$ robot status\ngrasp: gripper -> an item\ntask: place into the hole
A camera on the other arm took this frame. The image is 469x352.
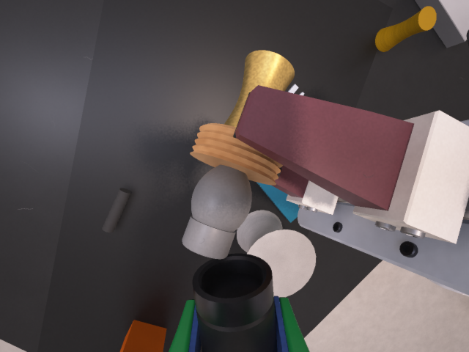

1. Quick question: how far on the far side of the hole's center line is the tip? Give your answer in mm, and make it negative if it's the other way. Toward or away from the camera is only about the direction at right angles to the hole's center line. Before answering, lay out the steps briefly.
Tip at (204, 248), hole at (232, 273)
Gap along the axis ≈ 3.8 mm
Pushed straight in, it lands at (205, 259)
Its miss has a component of 18.6 px farther from the camera
Scale that way ≈ 1.75 px/mm
Offset = 18.6 / 1.75 = 10.6 mm
So: 10.6
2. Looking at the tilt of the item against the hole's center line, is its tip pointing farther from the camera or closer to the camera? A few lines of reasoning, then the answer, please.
If it were straight, the item would be seen about 63° from end-on
It's seen about 75° from end-on
Its back end leans 75 - 63 = 12° farther from the camera, so its tip points closer to the camera
So: closer
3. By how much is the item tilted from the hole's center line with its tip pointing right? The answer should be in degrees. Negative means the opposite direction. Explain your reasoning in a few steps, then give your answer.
Tip at (204, 248)
50 mm back along its center line: (253, 112)
If it were straight, that would be at (184, 91)
The difference has a component of 69.5 px right
At about 3.09 px/mm, that's 69.5 / 3.09 = 22.5 mm
Its back end leans asin(22.5 / 50) = 27° that way, so its tip points left
So: -27
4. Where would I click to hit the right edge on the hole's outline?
(262, 268)
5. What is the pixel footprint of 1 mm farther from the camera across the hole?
2.0
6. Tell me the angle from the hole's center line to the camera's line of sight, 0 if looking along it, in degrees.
57
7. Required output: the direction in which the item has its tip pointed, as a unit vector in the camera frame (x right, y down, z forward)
[-0.34, 0.94, -0.08]
